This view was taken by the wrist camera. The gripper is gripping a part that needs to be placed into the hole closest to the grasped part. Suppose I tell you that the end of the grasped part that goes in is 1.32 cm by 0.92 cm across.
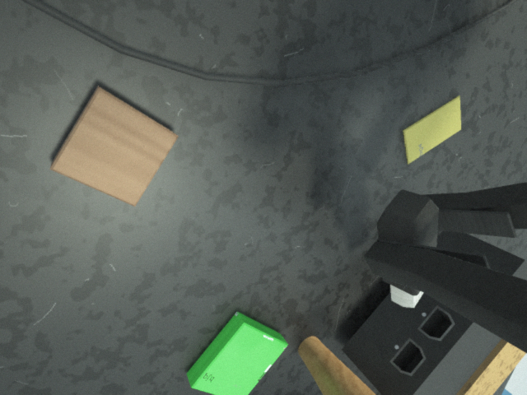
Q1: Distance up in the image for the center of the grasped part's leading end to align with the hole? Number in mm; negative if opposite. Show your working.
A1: Tip at (408, 295), hole at (437, 324)
Gap along the axis ≈ 32.5 mm
Pushed straight in, it lands at (431, 322)
Its miss has a component of 3.8 px up in the image
Scale that way ≈ 2.08 px/mm
Offset = 3.8 / 2.08 = 1.8 mm
Answer: -1.8

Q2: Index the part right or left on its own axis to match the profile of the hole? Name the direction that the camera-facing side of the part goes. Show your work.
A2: Across its tip, its midline runs from (398, 290) to (419, 300)
Matched to the hole, that would run from (400, 288) to (417, 301)
So it's rolled about 14° right
Answer: Left

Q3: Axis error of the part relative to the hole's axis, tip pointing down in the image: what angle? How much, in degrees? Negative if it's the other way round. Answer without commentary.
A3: 4

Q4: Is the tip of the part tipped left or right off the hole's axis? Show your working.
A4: Tip at (408, 295)
50 mm back along its center line: (407, 216)
If it were straight, that would be at (359, 237)
The difference has a component of 50.0 px right
At about 2.87 px/mm, that's 50.0 / 2.87 = 17.4 mm
Its back end leans asin(17.4 / 50) = 20° that way, so its tip points left
Answer: Left

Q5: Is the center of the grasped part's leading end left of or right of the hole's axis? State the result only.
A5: Left

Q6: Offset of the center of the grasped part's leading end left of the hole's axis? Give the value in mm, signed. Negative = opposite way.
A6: 2.0

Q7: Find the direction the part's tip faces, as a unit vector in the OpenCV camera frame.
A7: [0.28, 0.73, 0.62]
